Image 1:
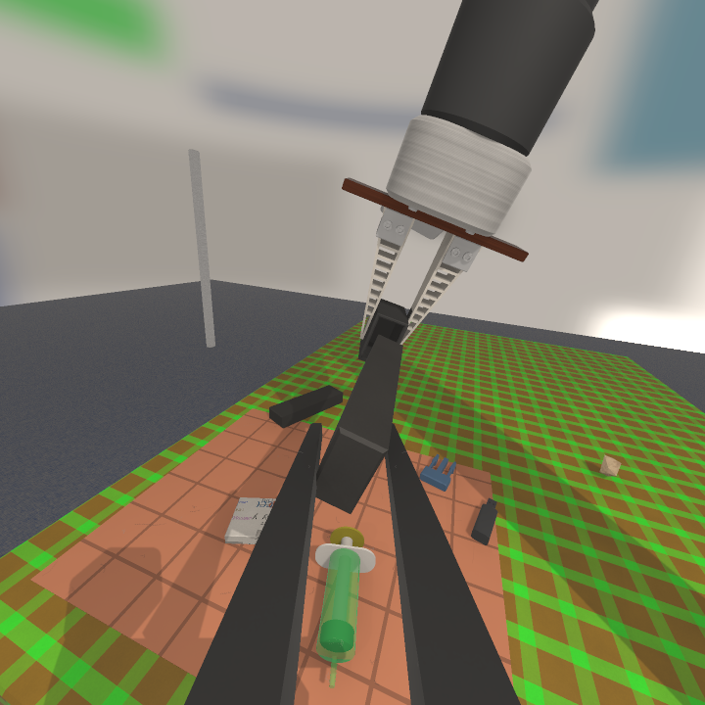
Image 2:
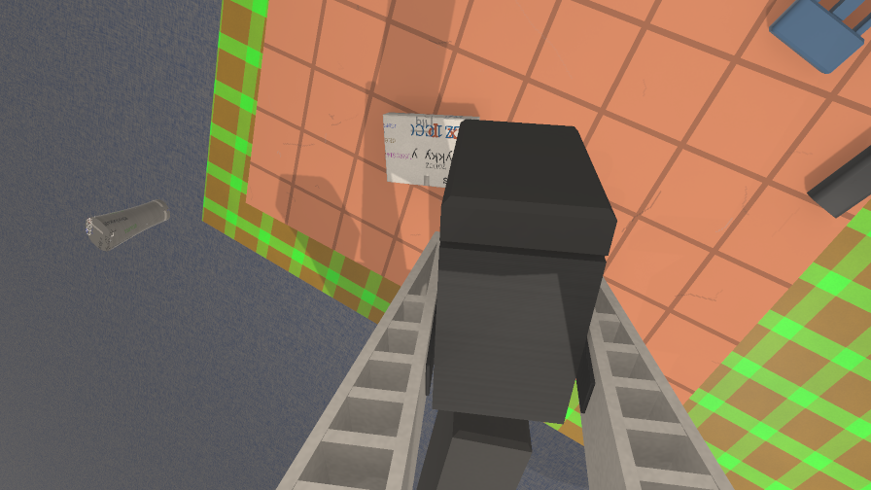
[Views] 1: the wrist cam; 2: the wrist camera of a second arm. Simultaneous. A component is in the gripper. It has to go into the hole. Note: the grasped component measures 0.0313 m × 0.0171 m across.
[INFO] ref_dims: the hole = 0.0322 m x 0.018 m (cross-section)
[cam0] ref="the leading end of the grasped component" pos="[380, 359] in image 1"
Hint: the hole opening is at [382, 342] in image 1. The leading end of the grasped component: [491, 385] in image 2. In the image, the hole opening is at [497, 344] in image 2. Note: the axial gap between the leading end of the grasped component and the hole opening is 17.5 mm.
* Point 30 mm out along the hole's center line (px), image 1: [383, 362]
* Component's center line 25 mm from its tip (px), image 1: [376, 375]
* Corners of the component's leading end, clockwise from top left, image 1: [379, 336], [400, 345], [381, 382], [362, 373]
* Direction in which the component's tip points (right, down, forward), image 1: [0.19, -0.33, 0.92]
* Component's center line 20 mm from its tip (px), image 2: [472, 440]
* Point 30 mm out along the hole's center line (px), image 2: [484, 437]
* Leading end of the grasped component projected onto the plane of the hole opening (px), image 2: [499, 329]
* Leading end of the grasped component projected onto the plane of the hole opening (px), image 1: [380, 348]
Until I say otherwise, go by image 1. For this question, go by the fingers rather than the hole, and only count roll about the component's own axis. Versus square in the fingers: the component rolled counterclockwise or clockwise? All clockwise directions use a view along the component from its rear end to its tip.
Clockwise
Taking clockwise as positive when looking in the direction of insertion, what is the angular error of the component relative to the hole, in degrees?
2.1°
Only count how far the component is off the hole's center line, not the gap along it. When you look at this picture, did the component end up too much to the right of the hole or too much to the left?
left
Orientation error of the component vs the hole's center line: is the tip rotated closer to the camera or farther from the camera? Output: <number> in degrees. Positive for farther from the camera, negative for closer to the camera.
5.9
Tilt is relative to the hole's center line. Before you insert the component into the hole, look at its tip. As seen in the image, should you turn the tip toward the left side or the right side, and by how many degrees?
The left side, 6.6 degrees
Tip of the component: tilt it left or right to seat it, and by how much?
Left by 6.6°
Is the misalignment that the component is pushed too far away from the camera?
Yes
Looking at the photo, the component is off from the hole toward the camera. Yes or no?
No
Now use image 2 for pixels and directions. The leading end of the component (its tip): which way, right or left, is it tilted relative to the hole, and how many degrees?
Right, 8.1°
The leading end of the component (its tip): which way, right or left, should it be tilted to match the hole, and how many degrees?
Left, 8.1°
